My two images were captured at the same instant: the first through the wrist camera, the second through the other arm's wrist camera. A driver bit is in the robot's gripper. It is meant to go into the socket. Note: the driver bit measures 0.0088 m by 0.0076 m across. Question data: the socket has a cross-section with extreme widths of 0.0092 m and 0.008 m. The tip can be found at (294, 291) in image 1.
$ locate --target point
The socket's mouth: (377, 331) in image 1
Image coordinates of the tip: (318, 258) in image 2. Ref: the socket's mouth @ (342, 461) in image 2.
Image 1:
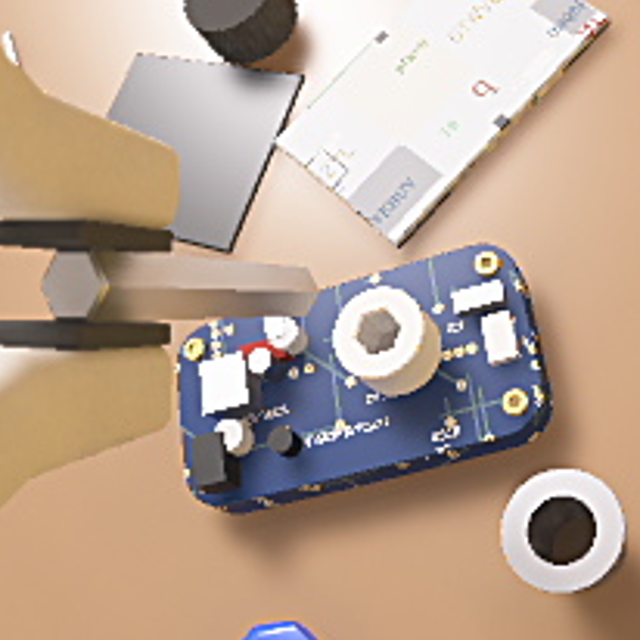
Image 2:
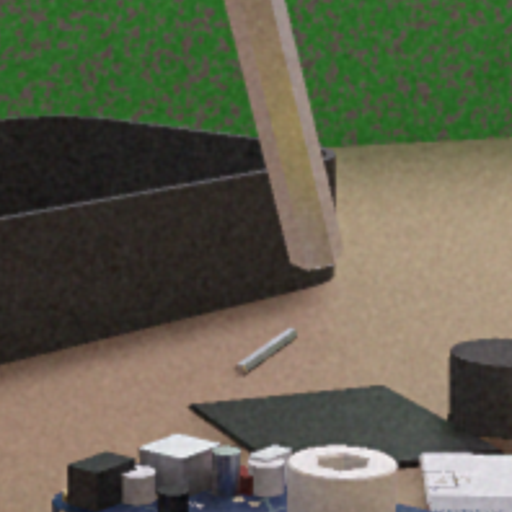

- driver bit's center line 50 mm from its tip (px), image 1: (138, 287)
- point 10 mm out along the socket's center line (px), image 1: (357, 313)
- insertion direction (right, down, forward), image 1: [0.30, 0.36, 0.88]
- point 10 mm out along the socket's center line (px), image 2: (342, 402)
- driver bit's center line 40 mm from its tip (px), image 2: (262, 31)
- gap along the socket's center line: 34.3 mm
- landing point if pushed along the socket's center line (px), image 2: (315, 466)
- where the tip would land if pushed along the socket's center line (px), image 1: (371, 358)

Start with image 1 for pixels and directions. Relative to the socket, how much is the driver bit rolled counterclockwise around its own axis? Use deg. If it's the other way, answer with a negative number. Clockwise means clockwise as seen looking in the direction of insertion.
-17.4

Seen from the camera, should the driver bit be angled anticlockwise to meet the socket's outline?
Yes

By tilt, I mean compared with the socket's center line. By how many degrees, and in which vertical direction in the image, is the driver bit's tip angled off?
20.9° up

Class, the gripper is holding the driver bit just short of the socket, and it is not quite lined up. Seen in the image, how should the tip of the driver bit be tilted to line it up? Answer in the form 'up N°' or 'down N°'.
down 20.9°

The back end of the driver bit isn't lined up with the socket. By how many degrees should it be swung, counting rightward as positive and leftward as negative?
-2.3°

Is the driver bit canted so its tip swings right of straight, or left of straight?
Left

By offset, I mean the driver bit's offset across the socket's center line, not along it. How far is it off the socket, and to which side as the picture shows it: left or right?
1.0 mm to the left

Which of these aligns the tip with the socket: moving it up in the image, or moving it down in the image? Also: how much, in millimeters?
up, 5.1 mm

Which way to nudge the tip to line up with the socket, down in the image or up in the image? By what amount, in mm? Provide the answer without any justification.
up, 5.1 mm

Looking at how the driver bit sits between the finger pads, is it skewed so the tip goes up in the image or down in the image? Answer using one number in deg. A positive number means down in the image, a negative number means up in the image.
0.0
